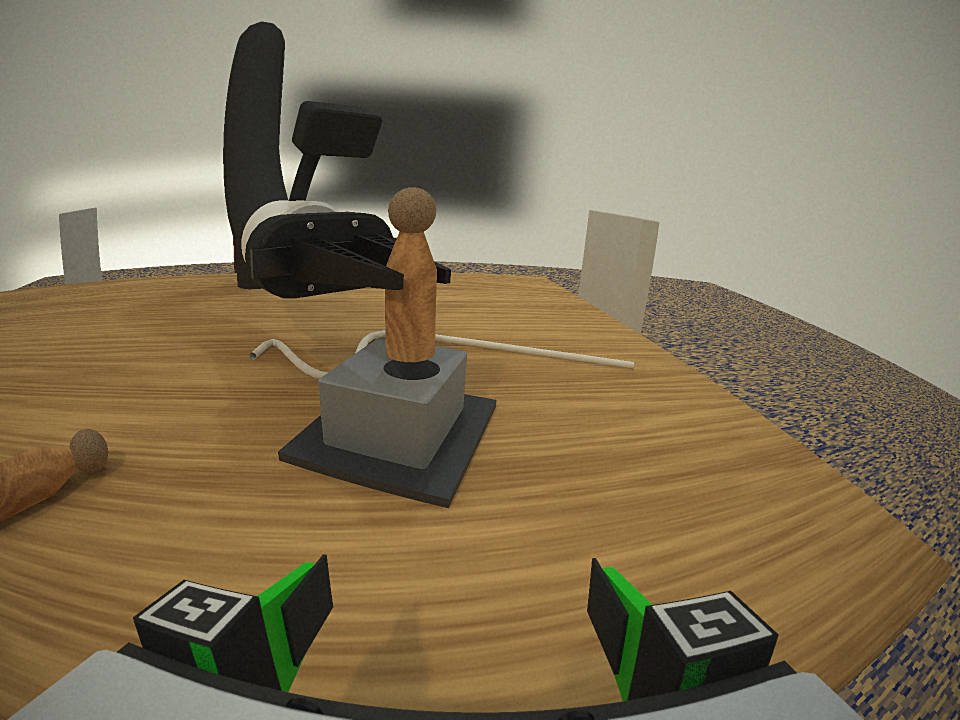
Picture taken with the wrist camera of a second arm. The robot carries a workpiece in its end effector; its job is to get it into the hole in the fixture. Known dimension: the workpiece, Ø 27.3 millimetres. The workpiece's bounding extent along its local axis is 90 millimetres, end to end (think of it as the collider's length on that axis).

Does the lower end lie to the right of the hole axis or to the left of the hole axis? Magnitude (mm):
Left, 1 mm

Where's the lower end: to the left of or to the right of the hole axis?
Left

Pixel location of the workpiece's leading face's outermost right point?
[433, 353]

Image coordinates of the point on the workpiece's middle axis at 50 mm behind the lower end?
[410, 263]

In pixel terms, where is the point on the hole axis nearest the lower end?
[412, 356]

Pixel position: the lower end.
[410, 353]

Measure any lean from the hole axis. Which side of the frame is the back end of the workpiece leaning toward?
Left

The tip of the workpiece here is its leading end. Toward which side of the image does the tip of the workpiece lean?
Right

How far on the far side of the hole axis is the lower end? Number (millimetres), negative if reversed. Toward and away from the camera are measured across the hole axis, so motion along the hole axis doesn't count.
5

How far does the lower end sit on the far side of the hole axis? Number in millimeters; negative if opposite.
5

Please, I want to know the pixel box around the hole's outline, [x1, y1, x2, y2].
[383, 357, 439, 380]

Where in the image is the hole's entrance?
[411, 368]

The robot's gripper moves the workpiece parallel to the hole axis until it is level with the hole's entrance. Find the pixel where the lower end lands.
[410, 364]
